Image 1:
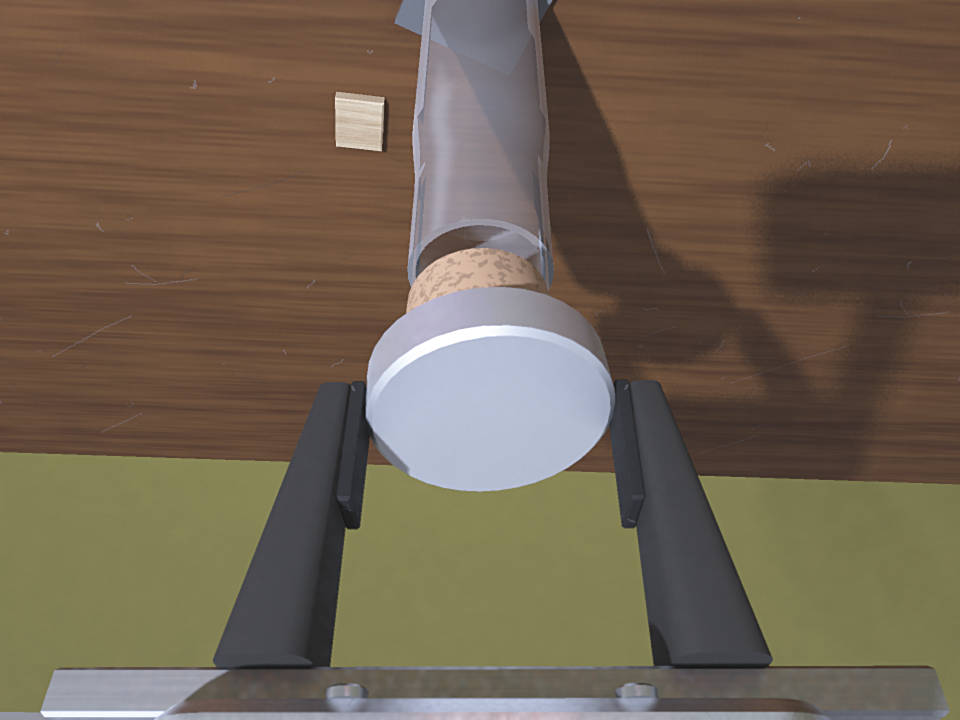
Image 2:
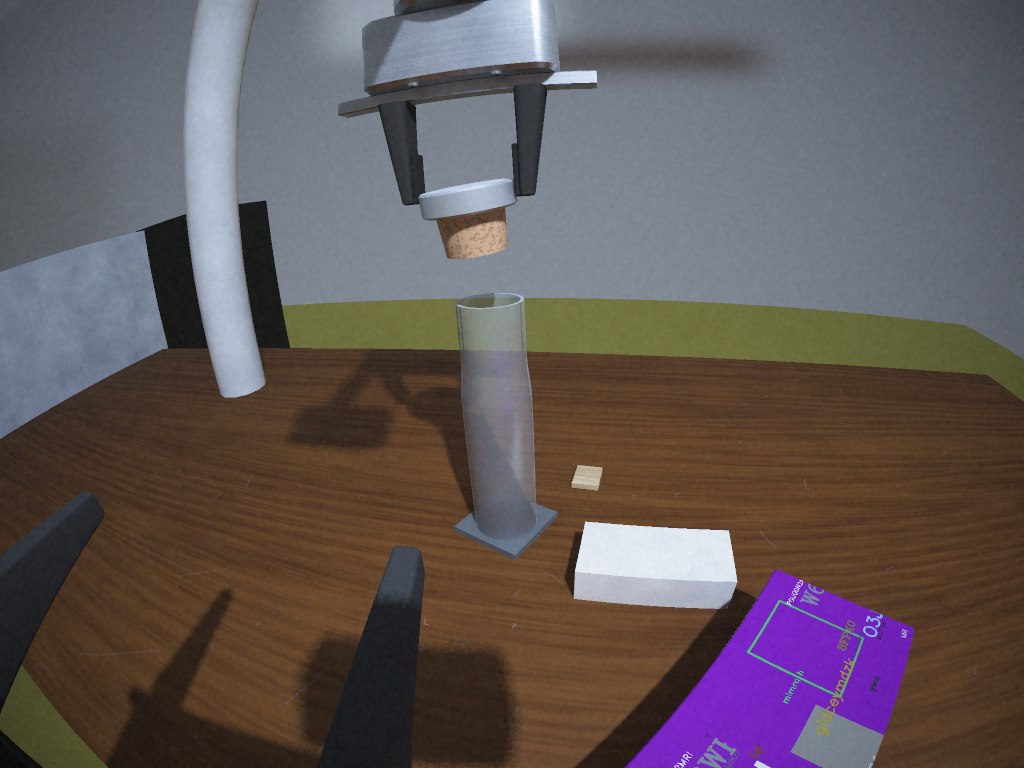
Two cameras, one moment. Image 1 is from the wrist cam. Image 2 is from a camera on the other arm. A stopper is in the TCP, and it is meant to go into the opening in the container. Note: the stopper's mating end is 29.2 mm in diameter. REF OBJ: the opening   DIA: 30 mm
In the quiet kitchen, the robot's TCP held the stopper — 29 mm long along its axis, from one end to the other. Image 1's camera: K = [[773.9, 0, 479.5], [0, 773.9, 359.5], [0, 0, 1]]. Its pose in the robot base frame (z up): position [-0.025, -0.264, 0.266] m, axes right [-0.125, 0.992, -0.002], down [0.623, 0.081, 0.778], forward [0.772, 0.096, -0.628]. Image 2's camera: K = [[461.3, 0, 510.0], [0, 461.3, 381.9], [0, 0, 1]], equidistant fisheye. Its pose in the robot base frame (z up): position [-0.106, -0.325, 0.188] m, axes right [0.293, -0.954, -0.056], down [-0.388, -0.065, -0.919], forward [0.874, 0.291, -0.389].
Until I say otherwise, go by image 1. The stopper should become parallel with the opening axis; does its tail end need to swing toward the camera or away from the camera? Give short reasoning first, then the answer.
Leading end at (478, 304)
20 mm back along its center line: (487, 381)
If it were straight, that would be at (477, 389)
The difference has a component of 6.9 px toward the camera
At about 3.49 px/mm, that's 6.9 / 3.49 = 2.0 mm
Its tail end leans asin(2.0 / 20) = 6° that way, so its leading end points away from the camera
=> away
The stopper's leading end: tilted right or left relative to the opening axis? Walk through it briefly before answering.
Leading end at (478, 304)
20 mm back along its center line: (487, 381)
If it were straight, that would be at (477, 389)
The difference has a component of 9.5 px right
At about 5.8 px/mm, that's 9.5 / 5.8 = 1.6 mm
Its tail end leans asin(1.6 / 20) = 5° that way, so its leading end points left
=> left
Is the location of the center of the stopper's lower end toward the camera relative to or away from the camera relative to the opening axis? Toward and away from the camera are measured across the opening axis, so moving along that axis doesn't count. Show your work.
Image 1: leading end at (478, 304), opening at (480, 274)
Image 2: leading end at (477, 250), opening at (489, 300)
Let g be the gap along the axis, d the offset away from image 1's camera, and s the offset to the right in image 1
s ≈ -0.5 mm
In image 1 it looks 5.7 mm out along the axis: 0.7 g + 0.71 d = 5.7
In image 2 it looks 22.0 mm out along the axis: 0.98 g + 0.21 d + 0.05 s = 22.0
Solving: g = 26.3 mm, d = -17.9 mm
=> toward
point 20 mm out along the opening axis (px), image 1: (480, 341)
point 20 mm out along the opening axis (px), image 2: (486, 259)
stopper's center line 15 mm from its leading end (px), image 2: (471, 217)
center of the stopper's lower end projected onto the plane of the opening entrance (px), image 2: (481, 309)
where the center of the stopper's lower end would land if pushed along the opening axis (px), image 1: (478, 212)
